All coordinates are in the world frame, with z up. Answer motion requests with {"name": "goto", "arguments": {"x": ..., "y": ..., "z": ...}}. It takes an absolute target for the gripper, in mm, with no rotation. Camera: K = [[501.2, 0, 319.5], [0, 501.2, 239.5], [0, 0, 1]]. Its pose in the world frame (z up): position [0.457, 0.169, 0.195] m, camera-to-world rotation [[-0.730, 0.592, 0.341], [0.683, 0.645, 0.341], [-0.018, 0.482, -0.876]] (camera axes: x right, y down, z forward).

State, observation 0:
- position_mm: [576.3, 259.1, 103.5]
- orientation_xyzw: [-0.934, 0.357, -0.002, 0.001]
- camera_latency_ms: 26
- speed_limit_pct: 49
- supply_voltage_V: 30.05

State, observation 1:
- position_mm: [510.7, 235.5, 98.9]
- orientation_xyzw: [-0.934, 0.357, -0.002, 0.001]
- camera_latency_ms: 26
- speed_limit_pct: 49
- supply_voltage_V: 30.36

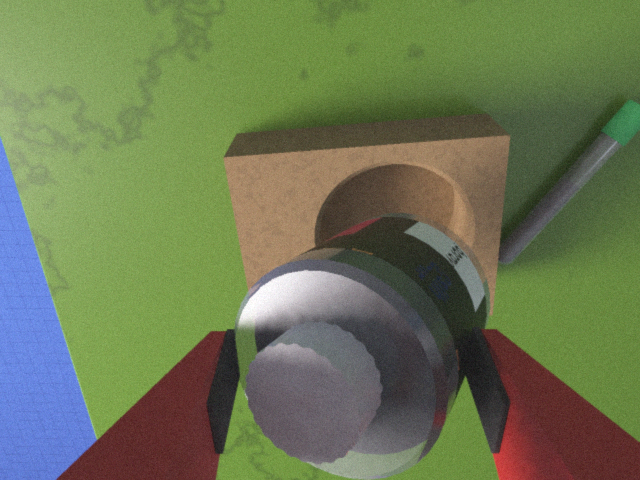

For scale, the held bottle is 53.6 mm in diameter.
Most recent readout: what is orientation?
[-0.934, 0.357, -0.002, 0.001]

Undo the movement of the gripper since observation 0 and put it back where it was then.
{"name": "goto", "arguments": {"x": 576.3, "y": 259.1, "z": 103.5}}

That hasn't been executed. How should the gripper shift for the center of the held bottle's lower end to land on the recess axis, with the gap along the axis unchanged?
{"name": "goto", "arguments": {"x": 508.6, "y": 233.2, "z": 98.9}}
